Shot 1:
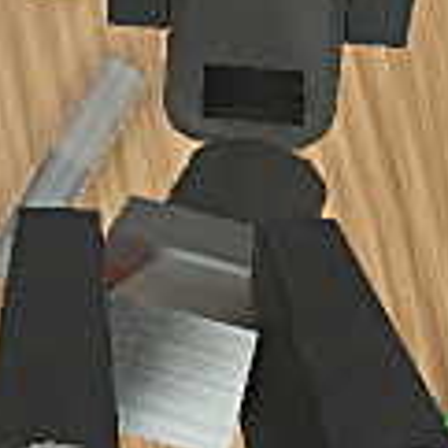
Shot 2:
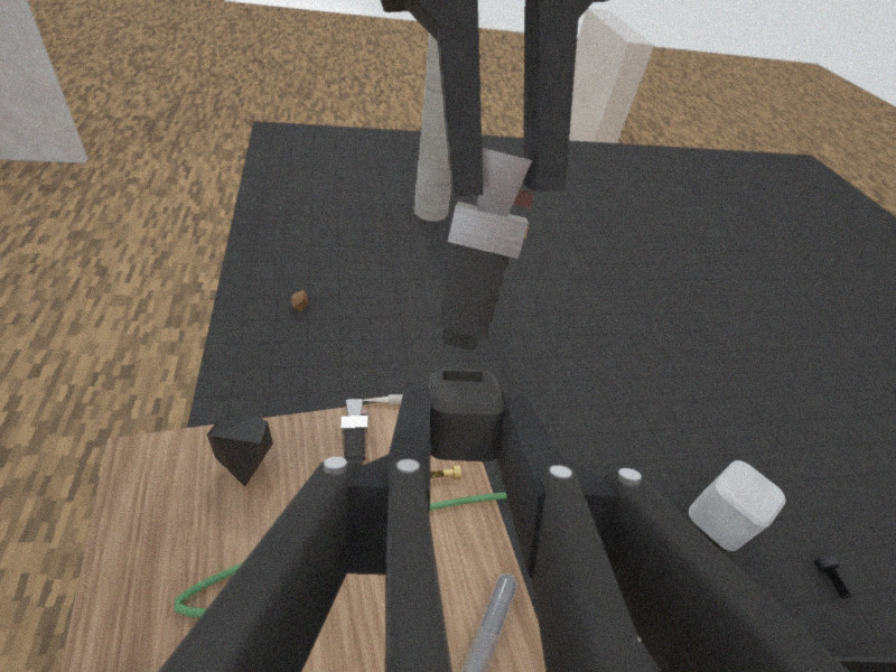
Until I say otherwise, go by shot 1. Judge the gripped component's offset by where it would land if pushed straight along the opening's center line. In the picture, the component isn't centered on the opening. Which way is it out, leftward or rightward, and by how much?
Rightward, 1.2 mm
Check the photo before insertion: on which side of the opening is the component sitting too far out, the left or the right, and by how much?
The right, 1.2 mm
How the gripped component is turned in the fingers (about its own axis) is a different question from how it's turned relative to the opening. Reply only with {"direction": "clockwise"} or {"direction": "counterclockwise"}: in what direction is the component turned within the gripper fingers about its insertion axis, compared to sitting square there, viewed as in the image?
{"direction": "clockwise"}
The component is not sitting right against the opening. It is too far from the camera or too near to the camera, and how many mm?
Too far from the camera, by 6.6 mm.
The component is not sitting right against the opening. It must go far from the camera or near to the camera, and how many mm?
Near to the camera, by 6.6 mm.
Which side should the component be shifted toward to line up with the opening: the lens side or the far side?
the lens side
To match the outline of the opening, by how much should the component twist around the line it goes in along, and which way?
Anticlockwise, 8°.
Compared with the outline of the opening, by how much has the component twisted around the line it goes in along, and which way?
Clockwise, 8°.
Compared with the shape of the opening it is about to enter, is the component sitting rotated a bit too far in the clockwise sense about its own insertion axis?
Yes
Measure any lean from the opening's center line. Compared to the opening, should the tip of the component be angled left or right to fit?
Left.
